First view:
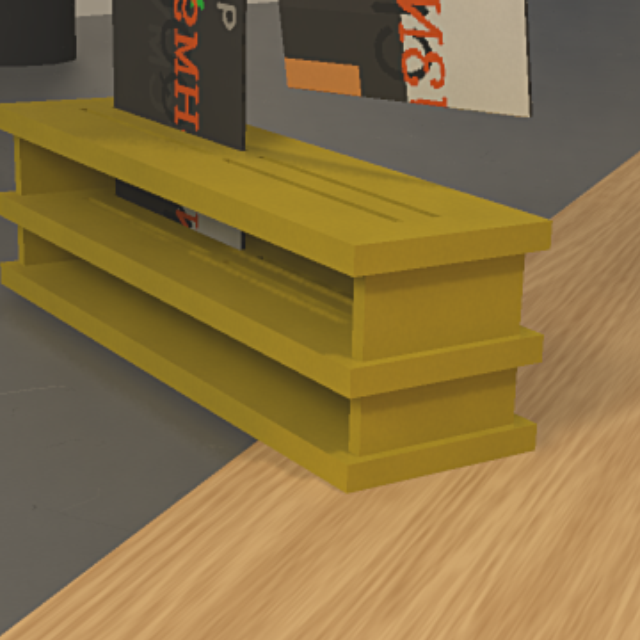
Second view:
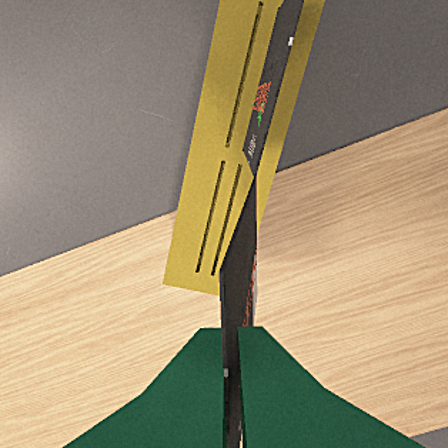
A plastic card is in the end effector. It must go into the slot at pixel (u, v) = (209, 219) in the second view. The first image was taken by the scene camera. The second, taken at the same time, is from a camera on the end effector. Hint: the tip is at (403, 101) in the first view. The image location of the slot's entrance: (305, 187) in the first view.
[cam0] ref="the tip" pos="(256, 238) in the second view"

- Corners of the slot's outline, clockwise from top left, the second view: (221, 161), (225, 162), (199, 271), (195, 271)

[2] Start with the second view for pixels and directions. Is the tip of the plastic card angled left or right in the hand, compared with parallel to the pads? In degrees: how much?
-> Right, 8.6°
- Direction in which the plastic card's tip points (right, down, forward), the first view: [0.08, 0.90, 0.43]
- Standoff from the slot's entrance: 13 mm

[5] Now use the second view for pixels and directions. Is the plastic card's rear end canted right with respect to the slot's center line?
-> No
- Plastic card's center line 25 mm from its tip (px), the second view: (251, 264)
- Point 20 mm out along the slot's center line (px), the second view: (207, 236)
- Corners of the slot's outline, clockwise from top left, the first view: (222, 160), (230, 159), (401, 220), (392, 221)

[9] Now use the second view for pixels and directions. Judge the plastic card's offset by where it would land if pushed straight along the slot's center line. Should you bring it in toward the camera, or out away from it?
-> In toward the camera

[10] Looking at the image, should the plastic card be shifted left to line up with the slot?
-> Yes

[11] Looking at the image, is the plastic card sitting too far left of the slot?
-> No
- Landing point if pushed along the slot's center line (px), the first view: (400, 177)
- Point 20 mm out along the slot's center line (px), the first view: (307, 67)
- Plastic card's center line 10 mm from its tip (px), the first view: (398, 43)

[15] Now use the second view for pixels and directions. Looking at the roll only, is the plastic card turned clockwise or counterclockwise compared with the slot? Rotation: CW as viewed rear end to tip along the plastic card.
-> Counterclockwise

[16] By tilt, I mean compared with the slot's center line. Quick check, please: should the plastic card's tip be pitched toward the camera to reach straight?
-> Yes

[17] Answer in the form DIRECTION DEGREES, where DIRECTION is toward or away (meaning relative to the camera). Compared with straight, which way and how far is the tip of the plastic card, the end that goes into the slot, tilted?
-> away 2.2
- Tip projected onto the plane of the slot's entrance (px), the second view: (253, 227)

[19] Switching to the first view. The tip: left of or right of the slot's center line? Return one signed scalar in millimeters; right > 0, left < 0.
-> +16

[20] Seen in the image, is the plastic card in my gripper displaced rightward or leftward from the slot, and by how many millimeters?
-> Rightward, 16 mm
